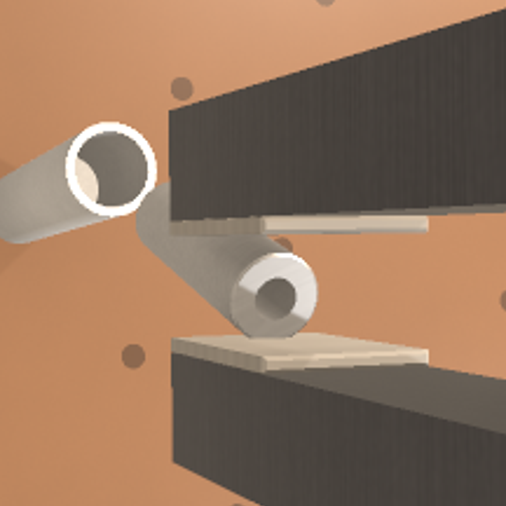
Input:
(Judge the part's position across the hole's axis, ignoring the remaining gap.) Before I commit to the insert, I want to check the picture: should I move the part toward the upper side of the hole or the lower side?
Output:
Move it toward the upper side in the picture.
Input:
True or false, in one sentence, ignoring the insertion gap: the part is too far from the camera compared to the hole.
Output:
False, it is not too far from the camera.
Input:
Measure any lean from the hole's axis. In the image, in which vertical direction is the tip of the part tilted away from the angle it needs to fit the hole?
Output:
Up
